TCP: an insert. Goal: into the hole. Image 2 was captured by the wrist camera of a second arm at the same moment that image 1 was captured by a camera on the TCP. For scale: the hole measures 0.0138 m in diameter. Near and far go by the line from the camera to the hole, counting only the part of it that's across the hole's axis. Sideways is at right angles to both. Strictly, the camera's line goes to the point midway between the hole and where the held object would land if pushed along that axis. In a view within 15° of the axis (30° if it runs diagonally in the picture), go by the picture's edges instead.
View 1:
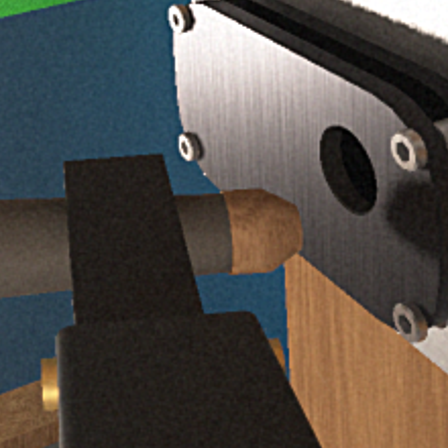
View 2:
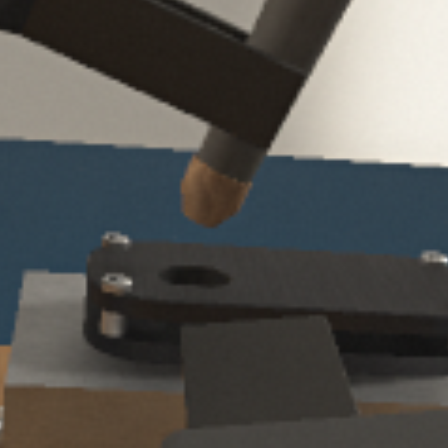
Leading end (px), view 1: (296, 227)
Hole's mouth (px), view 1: (347, 170)
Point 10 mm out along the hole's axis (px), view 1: (294, 187)
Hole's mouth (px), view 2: (194, 276)
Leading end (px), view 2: (198, 219)
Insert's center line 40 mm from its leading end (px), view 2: (289, 35)
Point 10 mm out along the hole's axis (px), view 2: (198, 226)
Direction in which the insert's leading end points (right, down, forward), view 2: [-0.44, 0.87, 0.23]
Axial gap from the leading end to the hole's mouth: 9.4 mm
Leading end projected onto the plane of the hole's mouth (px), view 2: (195, 265)
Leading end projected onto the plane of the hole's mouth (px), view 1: (345, 210)
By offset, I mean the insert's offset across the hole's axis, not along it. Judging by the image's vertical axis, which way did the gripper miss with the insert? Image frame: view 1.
Down
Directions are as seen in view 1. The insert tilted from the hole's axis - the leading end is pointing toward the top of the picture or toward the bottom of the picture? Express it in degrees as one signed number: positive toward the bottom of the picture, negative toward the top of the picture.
14
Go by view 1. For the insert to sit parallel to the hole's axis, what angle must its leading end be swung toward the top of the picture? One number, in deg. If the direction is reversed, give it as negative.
14
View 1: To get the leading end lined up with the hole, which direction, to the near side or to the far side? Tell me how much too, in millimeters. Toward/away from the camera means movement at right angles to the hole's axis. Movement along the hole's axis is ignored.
Near side, 4.9 mm
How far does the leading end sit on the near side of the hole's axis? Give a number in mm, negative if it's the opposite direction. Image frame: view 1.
-4.9
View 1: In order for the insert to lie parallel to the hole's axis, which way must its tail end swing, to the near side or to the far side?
Near side
